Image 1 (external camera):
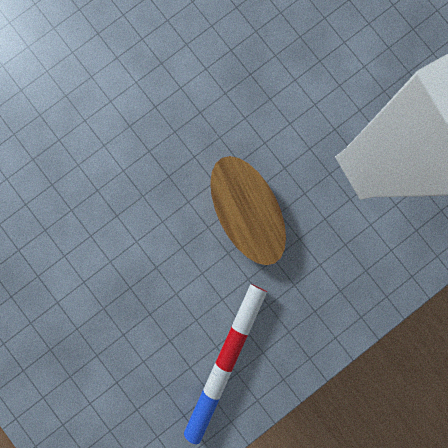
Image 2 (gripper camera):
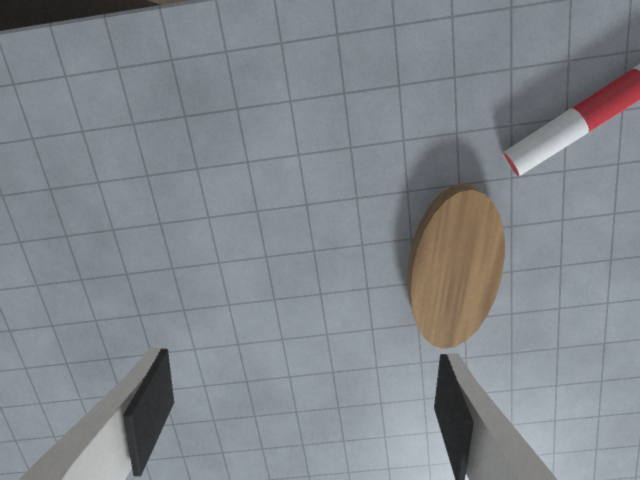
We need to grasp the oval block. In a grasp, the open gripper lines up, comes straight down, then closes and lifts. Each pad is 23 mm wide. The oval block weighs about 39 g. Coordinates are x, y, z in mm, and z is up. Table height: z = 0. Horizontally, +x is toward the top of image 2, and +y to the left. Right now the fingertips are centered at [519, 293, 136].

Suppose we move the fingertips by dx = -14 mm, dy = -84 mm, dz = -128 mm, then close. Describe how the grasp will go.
It's held firmly, and lifts cleanly.

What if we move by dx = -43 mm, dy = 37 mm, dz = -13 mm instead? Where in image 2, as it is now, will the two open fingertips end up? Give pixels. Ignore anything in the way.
[101, 444] and [328, 449]

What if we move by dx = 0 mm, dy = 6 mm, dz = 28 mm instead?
[122, 433] and [435, 440]
